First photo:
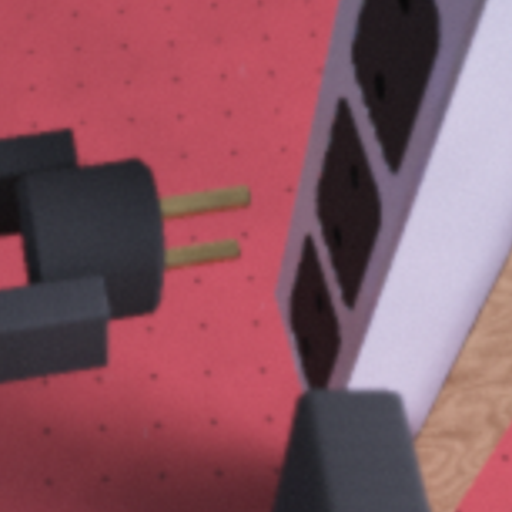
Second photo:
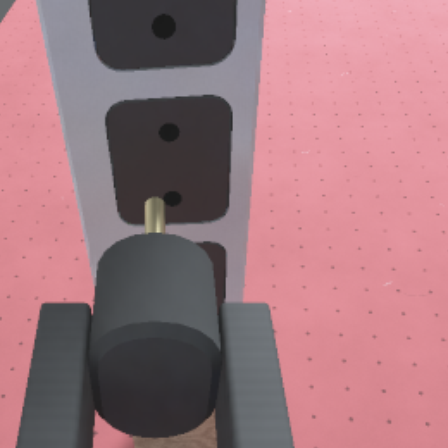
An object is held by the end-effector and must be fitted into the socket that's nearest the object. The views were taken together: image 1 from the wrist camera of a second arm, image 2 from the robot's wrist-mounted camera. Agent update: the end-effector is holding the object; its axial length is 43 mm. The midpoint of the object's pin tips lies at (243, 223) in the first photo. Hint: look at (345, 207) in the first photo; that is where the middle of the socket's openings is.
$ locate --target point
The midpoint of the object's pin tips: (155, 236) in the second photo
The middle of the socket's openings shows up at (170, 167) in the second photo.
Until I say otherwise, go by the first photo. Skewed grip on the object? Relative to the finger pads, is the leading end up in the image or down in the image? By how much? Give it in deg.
0 degrees

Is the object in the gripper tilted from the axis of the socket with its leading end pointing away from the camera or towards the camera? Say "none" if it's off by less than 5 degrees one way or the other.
none

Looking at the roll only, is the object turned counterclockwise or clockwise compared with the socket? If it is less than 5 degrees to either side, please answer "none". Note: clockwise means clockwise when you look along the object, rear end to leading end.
none

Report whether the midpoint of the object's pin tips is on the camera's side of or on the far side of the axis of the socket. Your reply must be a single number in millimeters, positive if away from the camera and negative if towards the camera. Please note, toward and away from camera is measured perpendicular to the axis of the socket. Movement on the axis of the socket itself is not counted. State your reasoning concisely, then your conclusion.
The first photo: leading end at (243, 223), socket at (345, 207)
The second photo: leading end at (155, 236), socket at (170, 167)
Let g be the gap along the axis, d the offset away from the first photo's camera, and s the offset downward in the first photo
s ≈ 0.0 mm
In the first photo it looks 19.7 mm out along the axis: 0.96 g + 0.28 d = 19.7
In the second photo it looks -4.2 mm across the axis (right is positive): -0.55 d + 0.83 s = -4.2
Solving: g = 18.3 mm, d = 7.6 mm
=> 7.6
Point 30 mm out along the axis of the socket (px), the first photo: (191, 231)
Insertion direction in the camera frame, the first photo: [0.99, -0.16, 0.03]
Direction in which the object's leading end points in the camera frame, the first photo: [0.99, -0.16, 0.03]
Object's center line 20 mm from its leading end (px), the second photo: (154, 299)
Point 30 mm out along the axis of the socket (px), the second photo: (173, 250)
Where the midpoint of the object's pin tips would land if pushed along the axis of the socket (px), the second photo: (155, 189)
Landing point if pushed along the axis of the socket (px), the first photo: (334, 209)
